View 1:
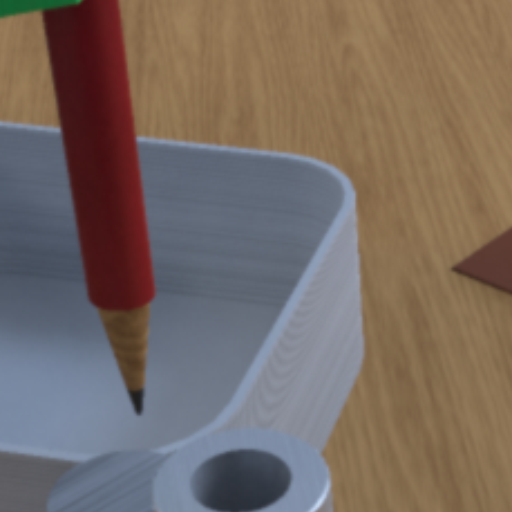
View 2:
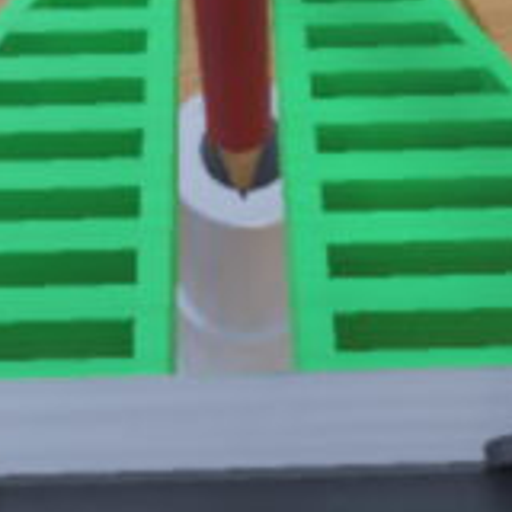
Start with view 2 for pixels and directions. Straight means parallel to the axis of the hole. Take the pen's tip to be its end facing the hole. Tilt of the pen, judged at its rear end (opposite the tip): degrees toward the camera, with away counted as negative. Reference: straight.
-2°
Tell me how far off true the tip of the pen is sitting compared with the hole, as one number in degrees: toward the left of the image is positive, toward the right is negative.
-2°
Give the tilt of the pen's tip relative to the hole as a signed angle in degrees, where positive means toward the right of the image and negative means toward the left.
+2°
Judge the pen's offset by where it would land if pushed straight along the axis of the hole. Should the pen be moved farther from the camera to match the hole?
Yes
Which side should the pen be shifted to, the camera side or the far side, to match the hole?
The far side, 14 mm.
